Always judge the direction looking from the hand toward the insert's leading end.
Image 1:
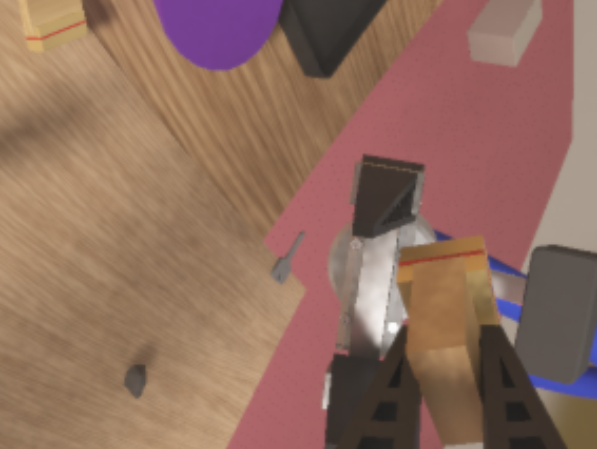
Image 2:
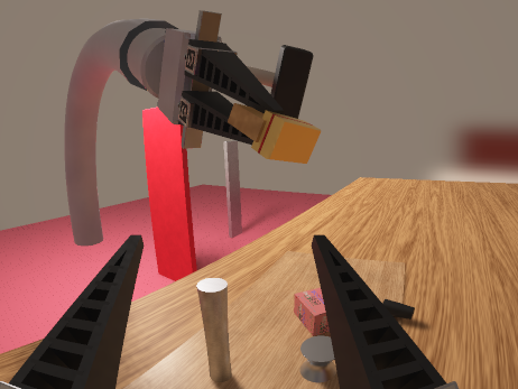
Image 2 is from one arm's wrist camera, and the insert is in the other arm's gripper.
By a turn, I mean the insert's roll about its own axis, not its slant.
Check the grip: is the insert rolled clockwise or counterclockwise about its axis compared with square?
counterclockwise
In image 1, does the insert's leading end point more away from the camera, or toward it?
away
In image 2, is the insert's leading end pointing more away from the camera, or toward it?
toward
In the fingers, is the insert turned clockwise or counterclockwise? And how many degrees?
counterclockwise, 11°
